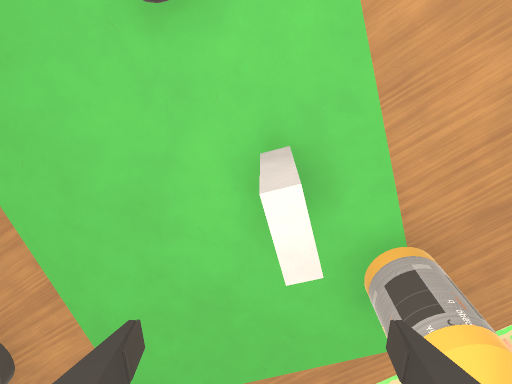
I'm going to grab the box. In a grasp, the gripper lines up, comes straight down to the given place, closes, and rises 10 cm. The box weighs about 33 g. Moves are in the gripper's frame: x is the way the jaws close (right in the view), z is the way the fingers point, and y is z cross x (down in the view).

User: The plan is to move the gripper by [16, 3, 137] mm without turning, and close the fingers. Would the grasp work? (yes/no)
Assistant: yes

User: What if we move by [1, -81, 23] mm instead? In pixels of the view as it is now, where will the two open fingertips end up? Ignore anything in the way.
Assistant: [133, 113] and [397, 110]

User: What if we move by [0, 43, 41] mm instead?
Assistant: [178, 336] and [351, 337]

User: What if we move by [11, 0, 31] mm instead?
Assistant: [187, 284] and [389, 283]

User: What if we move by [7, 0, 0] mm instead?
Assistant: [162, 333] and [407, 333]

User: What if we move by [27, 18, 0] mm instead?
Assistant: [214, 368] and [448, 369]

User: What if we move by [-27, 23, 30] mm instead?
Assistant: [115, 323] and [305, 323]
